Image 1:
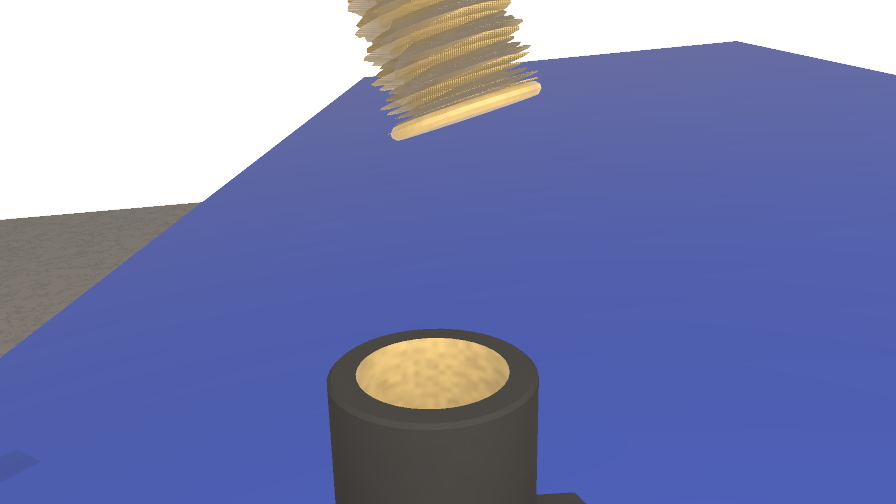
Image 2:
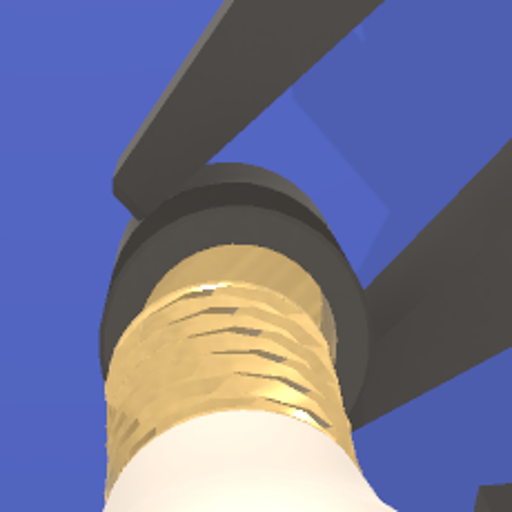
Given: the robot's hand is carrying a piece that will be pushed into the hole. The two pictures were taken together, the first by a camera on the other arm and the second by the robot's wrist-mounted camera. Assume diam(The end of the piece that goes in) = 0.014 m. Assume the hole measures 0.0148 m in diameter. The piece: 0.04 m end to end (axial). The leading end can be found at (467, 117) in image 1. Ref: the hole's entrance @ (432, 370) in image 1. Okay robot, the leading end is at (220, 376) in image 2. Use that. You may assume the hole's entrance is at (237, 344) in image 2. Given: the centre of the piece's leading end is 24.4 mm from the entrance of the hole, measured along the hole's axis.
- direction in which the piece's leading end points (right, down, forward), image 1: [0.31, 0.94, 0.13]
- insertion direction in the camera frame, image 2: [-0.06, 0.01, 1.00]
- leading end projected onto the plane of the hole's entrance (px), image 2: (213, 301)
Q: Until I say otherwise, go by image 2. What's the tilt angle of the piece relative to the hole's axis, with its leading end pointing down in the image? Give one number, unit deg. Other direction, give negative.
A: -19.9
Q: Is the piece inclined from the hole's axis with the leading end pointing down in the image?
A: no
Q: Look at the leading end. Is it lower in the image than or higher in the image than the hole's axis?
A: higher
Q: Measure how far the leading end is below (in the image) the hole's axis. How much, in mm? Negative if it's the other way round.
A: -3.2
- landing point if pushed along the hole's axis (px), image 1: (469, 373)
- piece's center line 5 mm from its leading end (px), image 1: (449, 60)
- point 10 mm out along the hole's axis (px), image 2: (241, 375)
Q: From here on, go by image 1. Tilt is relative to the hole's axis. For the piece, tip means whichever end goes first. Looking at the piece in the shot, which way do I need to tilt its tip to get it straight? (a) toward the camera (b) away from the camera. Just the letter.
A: b
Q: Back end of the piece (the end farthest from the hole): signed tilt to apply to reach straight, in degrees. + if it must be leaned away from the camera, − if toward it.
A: -10.7°
